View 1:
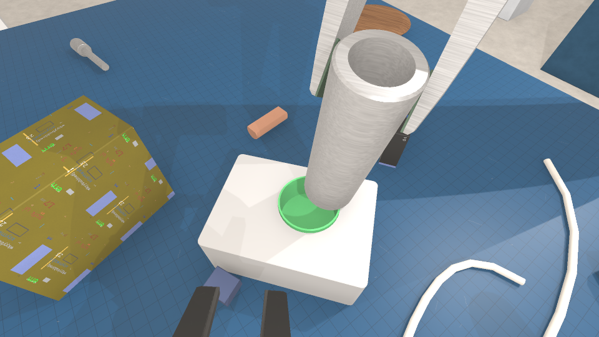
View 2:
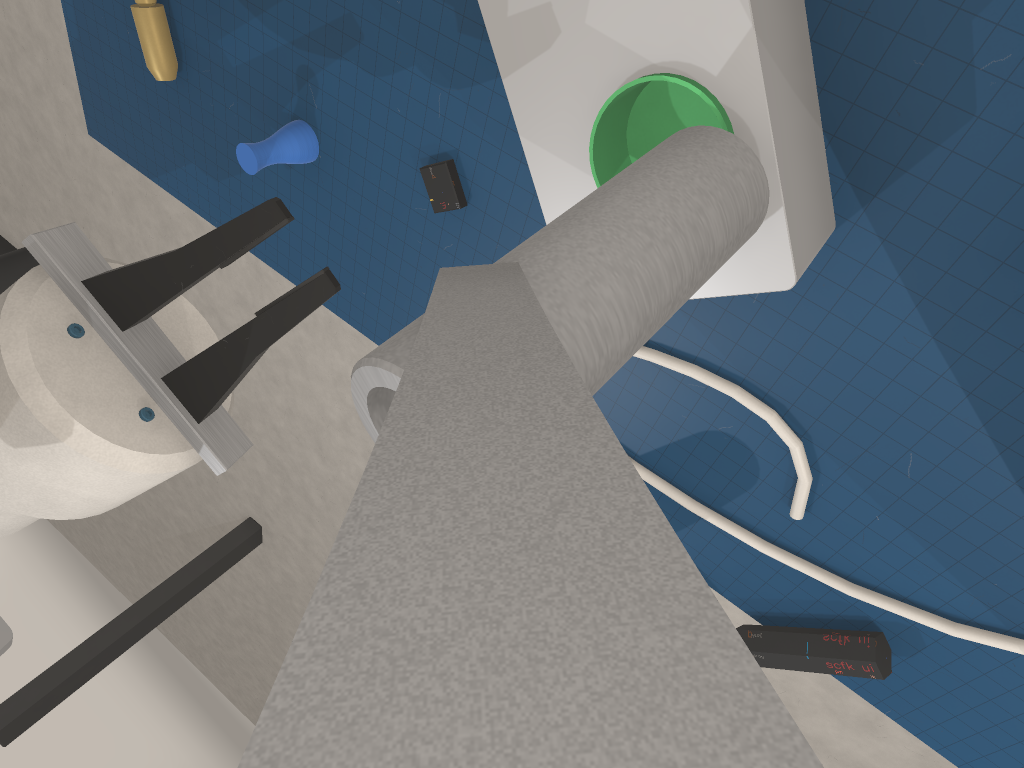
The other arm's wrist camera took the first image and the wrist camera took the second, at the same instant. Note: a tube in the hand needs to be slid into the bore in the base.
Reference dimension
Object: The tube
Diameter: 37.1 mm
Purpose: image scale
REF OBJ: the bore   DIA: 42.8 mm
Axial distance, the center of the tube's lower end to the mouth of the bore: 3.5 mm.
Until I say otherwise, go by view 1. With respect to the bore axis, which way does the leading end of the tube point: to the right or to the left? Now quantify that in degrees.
Left, 4.8°

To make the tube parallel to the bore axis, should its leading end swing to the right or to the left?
Right

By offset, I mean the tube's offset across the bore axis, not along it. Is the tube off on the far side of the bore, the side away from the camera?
Yes

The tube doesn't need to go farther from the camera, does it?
No, it doesn't.

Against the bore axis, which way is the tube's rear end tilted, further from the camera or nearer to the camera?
Nearer

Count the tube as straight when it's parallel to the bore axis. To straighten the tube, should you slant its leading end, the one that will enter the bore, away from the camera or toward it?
toward

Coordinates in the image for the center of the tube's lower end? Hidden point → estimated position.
(329, 186)

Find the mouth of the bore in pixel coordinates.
(309, 201)

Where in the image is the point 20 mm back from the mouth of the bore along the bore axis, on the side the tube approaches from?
(310, 186)

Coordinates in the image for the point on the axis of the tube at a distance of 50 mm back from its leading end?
(343, 152)

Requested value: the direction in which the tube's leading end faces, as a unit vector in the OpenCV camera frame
[-0.06, 0.45, 0.89]

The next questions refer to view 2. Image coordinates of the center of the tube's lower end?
(706, 190)

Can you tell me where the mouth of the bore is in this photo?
(656, 157)

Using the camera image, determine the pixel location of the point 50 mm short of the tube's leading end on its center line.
(609, 273)

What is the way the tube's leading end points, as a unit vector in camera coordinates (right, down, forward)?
[0.63, -0.56, 0.53]

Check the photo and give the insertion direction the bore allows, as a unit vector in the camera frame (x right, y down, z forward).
[0.56, -0.48, 0.67]

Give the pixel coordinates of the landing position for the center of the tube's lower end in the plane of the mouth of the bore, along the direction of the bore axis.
(710, 187)

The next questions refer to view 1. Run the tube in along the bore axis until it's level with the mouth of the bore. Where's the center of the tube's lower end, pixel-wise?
(328, 188)

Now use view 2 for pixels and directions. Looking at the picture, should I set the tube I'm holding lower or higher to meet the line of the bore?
higher

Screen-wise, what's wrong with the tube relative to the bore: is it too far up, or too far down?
It's too far down on the screen.

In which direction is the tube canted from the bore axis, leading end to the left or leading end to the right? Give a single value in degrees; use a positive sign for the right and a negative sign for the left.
5.8
